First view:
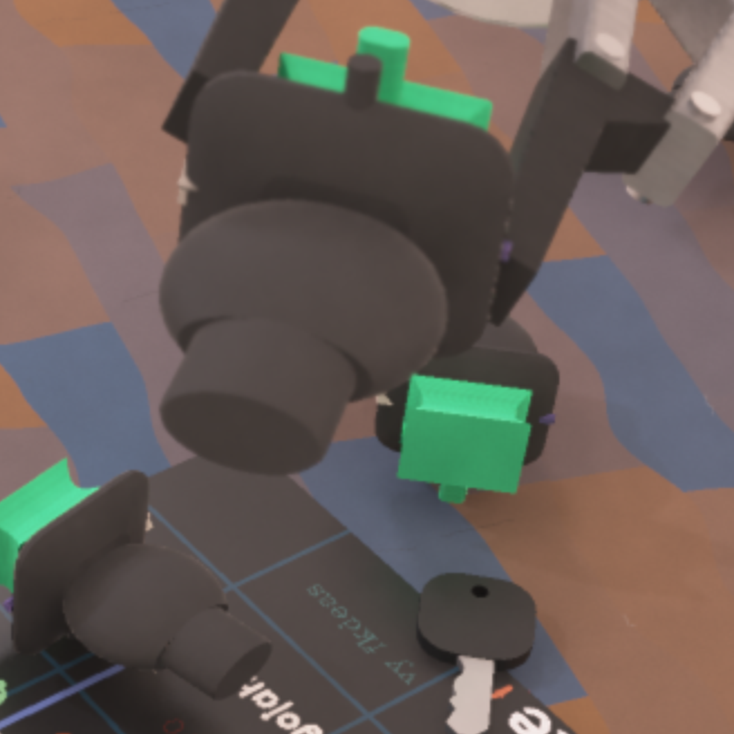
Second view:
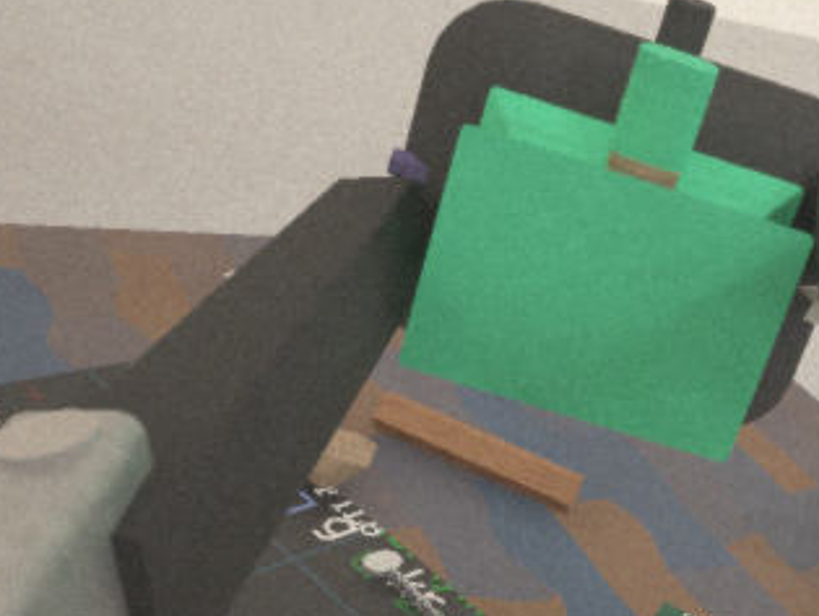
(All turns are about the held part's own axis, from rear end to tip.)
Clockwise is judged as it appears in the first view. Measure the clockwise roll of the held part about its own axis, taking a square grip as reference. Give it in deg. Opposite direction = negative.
-20
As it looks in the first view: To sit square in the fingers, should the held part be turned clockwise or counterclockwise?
clockwise
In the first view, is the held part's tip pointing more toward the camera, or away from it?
toward
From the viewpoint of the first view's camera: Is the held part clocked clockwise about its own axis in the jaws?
no
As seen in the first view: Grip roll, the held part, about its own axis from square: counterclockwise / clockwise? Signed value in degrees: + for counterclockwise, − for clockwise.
+20
